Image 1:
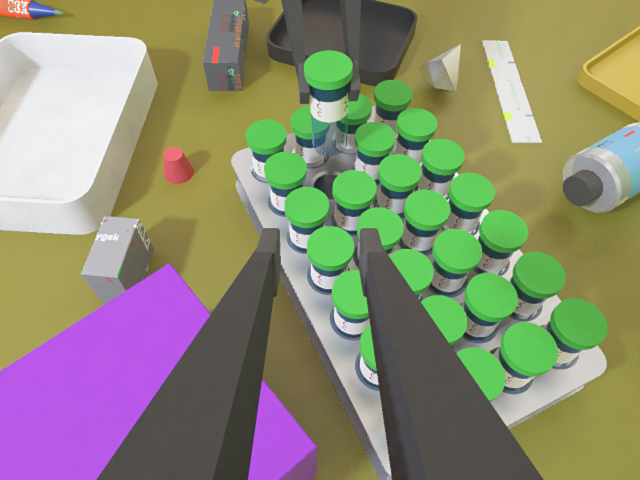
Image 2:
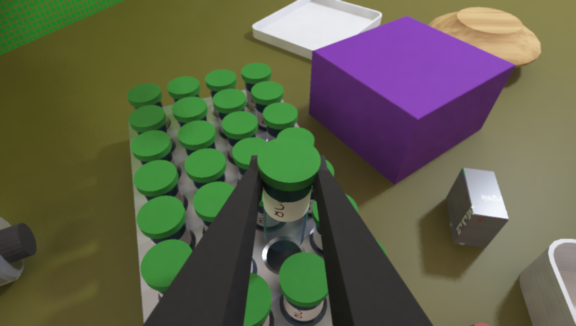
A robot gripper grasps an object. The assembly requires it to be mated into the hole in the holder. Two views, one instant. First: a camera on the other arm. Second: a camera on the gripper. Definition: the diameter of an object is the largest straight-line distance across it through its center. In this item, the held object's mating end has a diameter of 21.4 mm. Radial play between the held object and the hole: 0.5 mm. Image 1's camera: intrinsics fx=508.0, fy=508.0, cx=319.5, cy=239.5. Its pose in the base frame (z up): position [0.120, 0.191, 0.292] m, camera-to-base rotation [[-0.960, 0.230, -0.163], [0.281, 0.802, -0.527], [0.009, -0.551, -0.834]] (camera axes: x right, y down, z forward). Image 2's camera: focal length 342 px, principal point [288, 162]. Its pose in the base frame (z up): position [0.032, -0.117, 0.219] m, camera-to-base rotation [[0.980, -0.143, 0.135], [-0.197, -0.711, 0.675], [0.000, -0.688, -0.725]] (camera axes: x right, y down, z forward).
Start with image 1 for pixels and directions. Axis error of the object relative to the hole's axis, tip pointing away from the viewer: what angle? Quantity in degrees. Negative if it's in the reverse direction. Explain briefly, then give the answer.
If it were straight, the object would be seen about 44° from end-on
It's seen about 44° from end-on
Its upper end leans 44 - 44 = 0°
Answer: 0
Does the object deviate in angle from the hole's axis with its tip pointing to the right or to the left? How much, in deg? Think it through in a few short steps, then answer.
Tip at [329, 144]
50 mm back along its center line: [328, 79]
If it were straight, that would be at [332, 79]
The difference has a component of 3.9 px to the left
At about 1.85 px/mm, that's 3.9 / 1.85 = 2.1 mm
Its upper end leans asin(2.1 / 50) = 2° that way, so its tip points to the right
Answer: right, 2°
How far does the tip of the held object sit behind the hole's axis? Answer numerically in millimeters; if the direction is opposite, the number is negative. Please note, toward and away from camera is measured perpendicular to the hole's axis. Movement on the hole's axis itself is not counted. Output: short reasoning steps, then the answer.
Image 1: tip at [329, 144], hole at [330, 185]
Image 2: tip at [284, 235], hole at [284, 254]
Let g be the gap along the axis, d the offset away from image 1's camera, and s the offset to the right in image 1
s ≈ -1.1 mm
In image 1 it looks 25.4 mm out along the axis: 0.64 g + 0.77 d = 25.4
In image 2 it looks 10.1 mm out along the axis: 0.48 g - 0.87 d + 0.13 s = 10.1
Solving: g = 32.4 mm, d = 6.1 mm
Answer: 6.1
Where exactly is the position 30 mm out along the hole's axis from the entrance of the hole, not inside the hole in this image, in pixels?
[331, 154]
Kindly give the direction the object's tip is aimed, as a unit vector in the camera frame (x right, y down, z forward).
[0.03, 0.55, 0.83]
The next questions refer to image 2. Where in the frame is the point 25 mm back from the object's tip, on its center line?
[285, 207]
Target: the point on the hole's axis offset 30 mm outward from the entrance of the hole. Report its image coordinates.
[283, 228]
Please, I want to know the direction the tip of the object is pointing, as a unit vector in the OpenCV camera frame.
[-0.04, 0.69, 0.73]
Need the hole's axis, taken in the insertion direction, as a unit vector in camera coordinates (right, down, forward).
[0.00, 0.69, 0.73]
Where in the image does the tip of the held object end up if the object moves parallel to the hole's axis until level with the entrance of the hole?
[284, 264]
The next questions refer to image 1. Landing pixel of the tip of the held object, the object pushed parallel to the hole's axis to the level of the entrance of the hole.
[328, 178]
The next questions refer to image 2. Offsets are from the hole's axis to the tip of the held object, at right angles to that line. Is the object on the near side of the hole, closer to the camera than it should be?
Yes
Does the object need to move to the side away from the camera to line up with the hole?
Yes
